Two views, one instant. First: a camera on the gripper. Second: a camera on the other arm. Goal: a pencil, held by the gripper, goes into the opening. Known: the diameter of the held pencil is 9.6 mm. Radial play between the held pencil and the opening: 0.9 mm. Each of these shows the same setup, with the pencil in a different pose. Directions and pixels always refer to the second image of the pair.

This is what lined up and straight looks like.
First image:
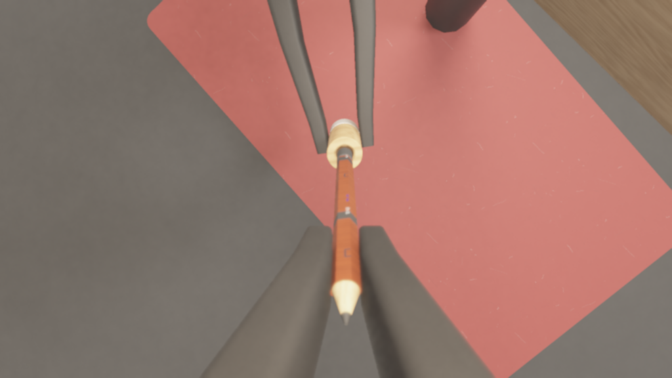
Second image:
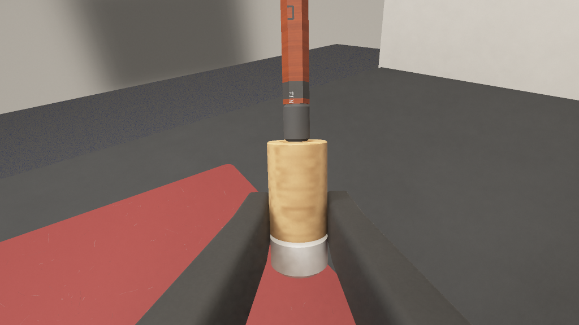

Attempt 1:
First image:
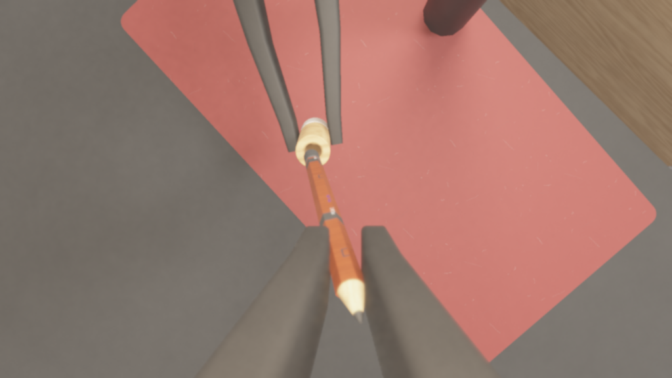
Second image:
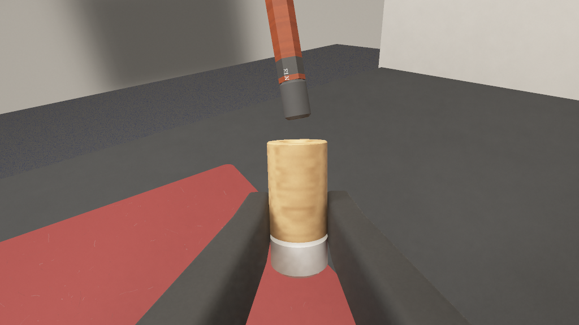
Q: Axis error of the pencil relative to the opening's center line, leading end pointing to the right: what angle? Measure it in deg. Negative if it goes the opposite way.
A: 8
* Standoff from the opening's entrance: 8.3 mm

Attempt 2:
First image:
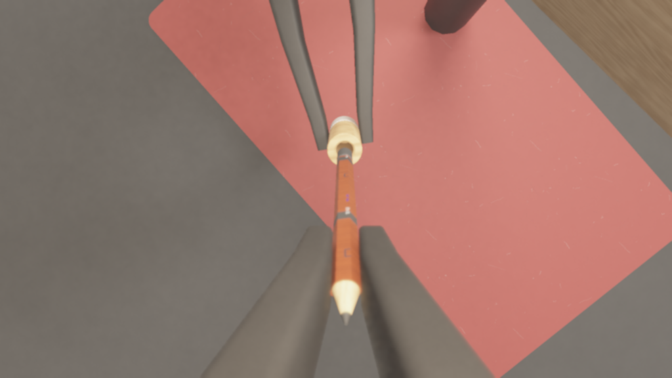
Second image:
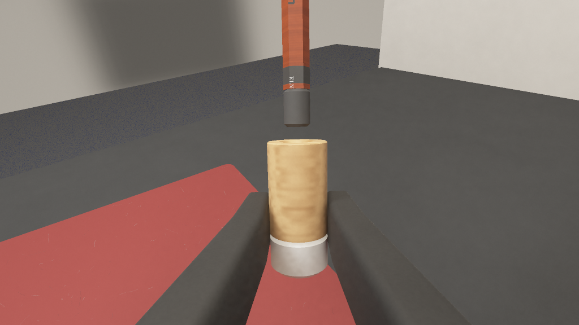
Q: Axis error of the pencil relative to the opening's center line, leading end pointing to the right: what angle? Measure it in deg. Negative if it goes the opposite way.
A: 0
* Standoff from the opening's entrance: 5.4 mm

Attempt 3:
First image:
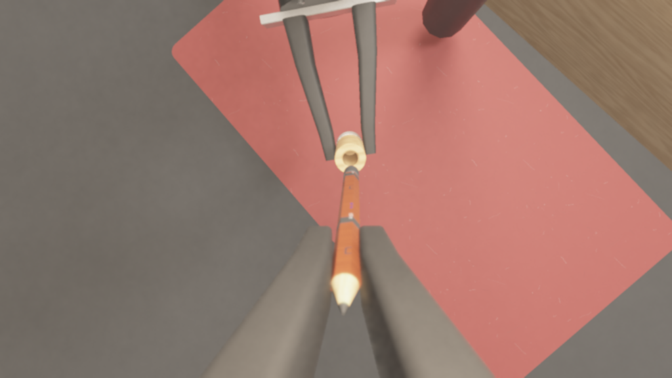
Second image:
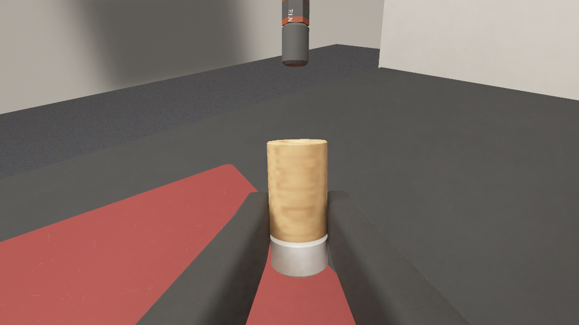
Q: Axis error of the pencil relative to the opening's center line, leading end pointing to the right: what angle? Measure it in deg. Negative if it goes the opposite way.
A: -2
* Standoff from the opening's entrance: 27.3 mm
